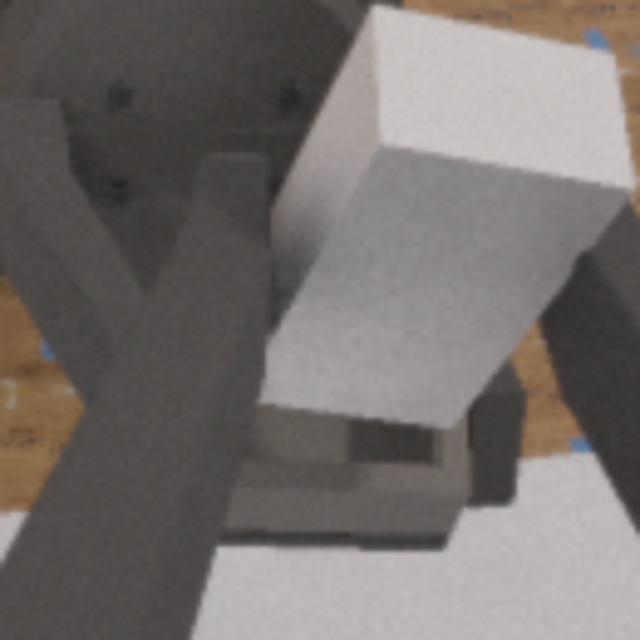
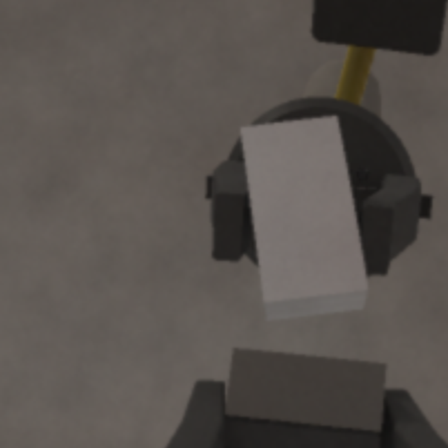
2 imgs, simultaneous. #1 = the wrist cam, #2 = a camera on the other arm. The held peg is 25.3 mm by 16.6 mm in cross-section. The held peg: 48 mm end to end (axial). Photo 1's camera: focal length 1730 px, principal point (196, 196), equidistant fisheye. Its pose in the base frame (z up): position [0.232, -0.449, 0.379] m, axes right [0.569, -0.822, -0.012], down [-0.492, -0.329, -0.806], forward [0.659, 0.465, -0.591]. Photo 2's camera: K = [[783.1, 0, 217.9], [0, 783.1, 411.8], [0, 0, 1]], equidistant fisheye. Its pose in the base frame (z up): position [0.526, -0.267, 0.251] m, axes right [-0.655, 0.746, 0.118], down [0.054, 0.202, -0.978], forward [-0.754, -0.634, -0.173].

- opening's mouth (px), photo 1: (331, 394)
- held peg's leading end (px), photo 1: (345, 351)
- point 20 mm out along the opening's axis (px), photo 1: (344, 325)
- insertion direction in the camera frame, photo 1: [-0.01, 0.50, 0.87]
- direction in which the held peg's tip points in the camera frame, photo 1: [-0.24, 0.57, 0.79]
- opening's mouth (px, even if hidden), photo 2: (309, 372)
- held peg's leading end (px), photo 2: (315, 305)
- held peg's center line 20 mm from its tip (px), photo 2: (304, 231)
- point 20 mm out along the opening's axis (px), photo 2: (317, 296)
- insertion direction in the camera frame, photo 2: [-0.14, 0.96, -0.24]
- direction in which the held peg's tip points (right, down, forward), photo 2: [0.11, 0.98, -0.16]
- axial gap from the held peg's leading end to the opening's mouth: 18 mm
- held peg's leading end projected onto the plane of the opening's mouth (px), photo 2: (308, 376)
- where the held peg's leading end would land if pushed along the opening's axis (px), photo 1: (332, 413)

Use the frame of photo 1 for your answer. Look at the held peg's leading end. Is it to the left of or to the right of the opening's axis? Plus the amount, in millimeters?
right, 1 mm

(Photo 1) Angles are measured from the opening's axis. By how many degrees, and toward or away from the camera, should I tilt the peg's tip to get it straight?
9 degrees, away from the camera.

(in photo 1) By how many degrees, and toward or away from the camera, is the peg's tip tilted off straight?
9 degrees, toward the camera.

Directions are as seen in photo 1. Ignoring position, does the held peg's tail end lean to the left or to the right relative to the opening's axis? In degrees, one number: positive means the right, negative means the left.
12

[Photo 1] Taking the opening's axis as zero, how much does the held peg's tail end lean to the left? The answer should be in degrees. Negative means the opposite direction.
-12

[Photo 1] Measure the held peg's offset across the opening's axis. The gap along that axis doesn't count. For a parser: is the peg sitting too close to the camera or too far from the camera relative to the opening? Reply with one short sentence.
It is too close to the camera.
